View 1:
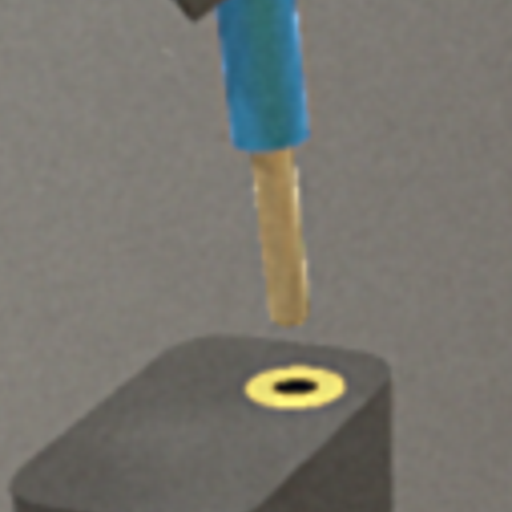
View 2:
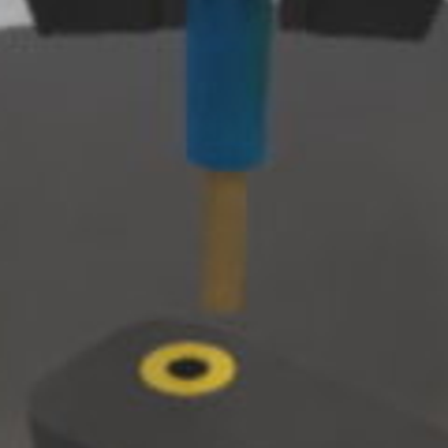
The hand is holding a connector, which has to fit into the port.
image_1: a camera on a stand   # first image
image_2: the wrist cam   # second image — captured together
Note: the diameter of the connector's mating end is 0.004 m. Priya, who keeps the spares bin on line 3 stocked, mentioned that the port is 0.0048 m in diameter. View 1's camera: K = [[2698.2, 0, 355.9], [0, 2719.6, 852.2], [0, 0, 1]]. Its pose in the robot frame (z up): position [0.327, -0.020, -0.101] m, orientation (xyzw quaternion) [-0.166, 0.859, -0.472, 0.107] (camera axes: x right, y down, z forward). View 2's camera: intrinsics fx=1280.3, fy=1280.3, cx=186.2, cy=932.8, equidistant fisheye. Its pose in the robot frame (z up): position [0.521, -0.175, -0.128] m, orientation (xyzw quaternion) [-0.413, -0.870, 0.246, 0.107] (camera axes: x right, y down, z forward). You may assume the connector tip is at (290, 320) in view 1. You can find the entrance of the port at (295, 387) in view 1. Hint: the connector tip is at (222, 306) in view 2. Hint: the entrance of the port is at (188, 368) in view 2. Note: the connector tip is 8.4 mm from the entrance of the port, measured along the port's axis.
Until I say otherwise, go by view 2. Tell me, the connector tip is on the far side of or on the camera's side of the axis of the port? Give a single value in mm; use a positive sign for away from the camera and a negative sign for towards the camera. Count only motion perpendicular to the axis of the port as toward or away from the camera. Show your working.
View 2: tip at (222, 306), port at (188, 368)
View 1: tip at (290, 320), port at (295, 387)
Let g be the gap along the axis, d the offset away from view 2's camera, and s the offset to the right in view 2
s ≈ 3.6 mm
In view 2 it looks 6.4 mm out along the axis: 0.83 g + 0.55 d - 0.01 s = 6.4
In view 1 it looks -0.1 mm across the axis (right is positive): 0.97 d + 0.25 s = -0.1
Solving: g = 8.4 mm, d = -1.0 mm
Answer: -1.0
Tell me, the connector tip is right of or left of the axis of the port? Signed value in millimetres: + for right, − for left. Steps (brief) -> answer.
Tip at (222, 306), port at (188, 368)
Gap along the axis ≈ 8.4 mm
Pushed straight in, it lands at (222, 373)
Its miss has a component of 34.1 px right
Scale that way ≈ 9.6 px/mm
Offset = 34.1 / 9.6 = 3.6 mm
Answer: 3.6
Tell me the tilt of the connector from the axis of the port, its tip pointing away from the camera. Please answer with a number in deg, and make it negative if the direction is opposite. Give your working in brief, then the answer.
If it were straight, the connector would be seen about 59° from end-on
It's seen about 55° from end-on
Its top leans 59 - 55 = 4° towards the camera, so its tip points away from the camera
Answer: 4
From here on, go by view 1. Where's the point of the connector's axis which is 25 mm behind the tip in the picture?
(262, 63)
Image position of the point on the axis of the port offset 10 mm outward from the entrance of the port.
(291, 290)
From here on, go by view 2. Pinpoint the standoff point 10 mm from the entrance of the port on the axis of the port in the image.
(186, 288)
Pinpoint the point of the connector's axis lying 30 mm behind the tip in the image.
(228, 38)
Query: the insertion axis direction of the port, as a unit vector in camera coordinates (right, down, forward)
[0.02, 0.52, 0.86]
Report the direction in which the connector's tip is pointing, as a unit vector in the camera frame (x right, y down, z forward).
[0.00, 0.45, 0.89]
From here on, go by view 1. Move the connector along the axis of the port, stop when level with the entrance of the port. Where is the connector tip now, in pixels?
(294, 402)
